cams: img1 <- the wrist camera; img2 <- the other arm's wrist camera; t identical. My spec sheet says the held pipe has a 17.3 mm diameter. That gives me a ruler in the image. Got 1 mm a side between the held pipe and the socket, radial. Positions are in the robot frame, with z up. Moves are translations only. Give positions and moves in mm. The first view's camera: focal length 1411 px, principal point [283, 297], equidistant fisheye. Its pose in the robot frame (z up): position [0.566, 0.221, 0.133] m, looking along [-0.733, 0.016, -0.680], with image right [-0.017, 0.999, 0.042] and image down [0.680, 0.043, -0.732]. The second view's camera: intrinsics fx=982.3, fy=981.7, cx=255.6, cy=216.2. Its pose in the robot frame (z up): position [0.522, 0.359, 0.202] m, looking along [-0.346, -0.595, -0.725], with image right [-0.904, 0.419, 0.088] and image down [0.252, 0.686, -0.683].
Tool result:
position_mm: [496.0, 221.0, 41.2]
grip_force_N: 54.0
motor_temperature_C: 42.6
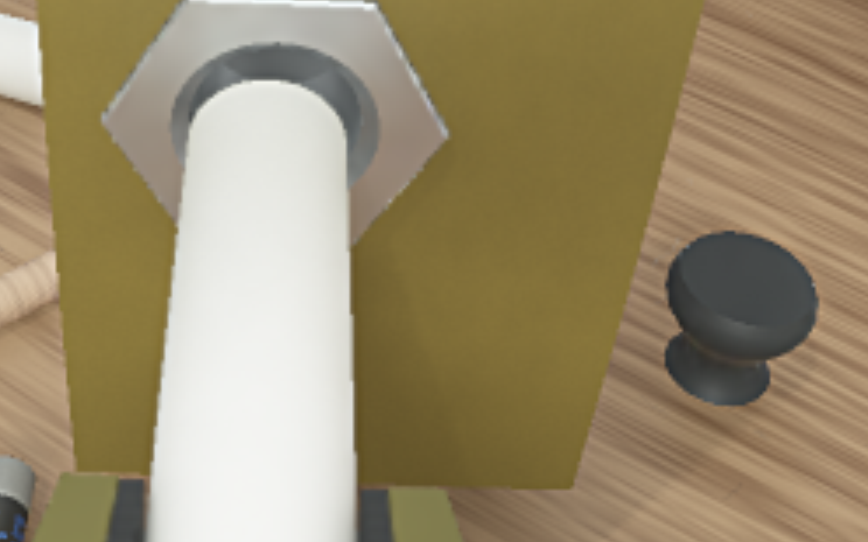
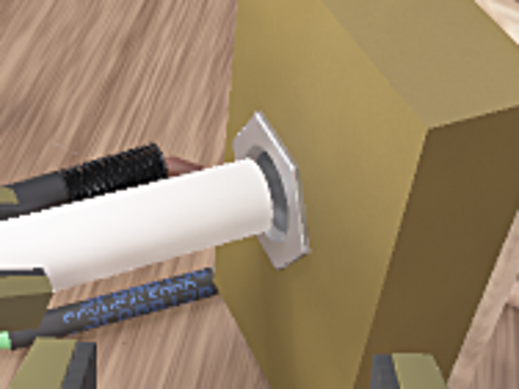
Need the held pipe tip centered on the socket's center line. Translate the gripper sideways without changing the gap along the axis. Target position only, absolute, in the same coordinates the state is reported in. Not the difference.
[496.0, 221.8, 41.7]
